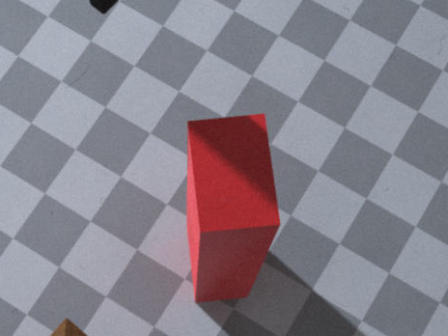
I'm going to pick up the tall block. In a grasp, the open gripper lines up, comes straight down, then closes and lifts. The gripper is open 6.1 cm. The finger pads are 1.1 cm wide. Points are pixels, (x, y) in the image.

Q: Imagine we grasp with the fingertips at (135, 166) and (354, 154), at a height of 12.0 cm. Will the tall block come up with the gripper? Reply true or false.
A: false
